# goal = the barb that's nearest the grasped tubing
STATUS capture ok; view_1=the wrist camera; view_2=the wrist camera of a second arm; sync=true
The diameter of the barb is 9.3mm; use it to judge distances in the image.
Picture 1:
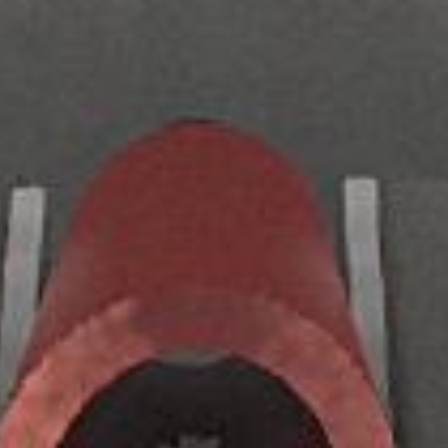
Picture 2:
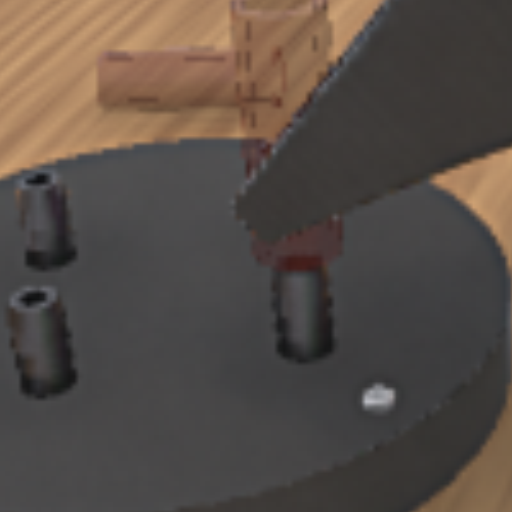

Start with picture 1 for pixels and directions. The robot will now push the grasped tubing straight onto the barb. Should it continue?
Yes. It's lined up and straight, so guide it straight on.

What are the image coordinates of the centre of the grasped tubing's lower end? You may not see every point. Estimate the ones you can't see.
(194,261)

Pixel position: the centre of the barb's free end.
(193,252)

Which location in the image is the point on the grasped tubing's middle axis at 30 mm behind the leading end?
(192,426)

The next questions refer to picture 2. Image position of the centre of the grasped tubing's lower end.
(298,250)

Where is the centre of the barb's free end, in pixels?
(299,262)

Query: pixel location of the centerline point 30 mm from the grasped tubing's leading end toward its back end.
(283,66)

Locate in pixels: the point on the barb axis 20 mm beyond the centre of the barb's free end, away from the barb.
(289,142)

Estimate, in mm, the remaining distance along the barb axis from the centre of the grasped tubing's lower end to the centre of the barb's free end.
2 mm

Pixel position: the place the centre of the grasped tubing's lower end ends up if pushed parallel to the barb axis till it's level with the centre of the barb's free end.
(299,262)

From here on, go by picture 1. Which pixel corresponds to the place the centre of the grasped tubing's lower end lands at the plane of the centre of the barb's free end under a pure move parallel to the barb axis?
(194,254)
